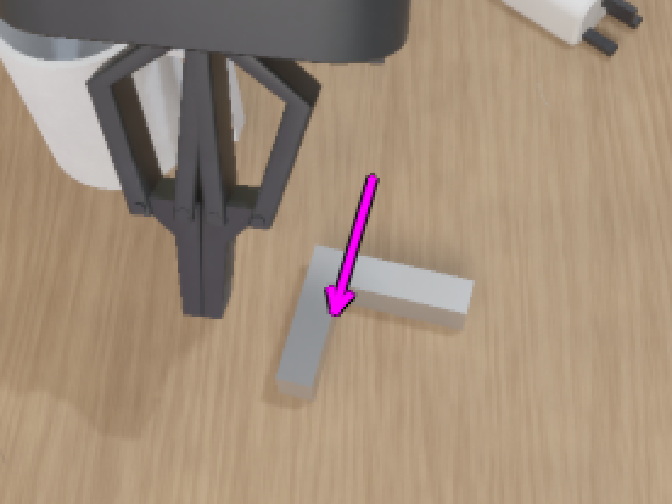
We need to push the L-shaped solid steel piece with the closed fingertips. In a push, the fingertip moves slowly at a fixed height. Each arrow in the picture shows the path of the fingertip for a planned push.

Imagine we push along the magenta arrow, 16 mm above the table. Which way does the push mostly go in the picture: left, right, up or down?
down

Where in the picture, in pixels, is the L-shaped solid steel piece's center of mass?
[358, 307]

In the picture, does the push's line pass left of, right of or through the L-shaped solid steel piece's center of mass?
Left of it

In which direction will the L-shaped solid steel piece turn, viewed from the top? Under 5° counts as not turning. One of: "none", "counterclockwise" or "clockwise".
counterclockwise
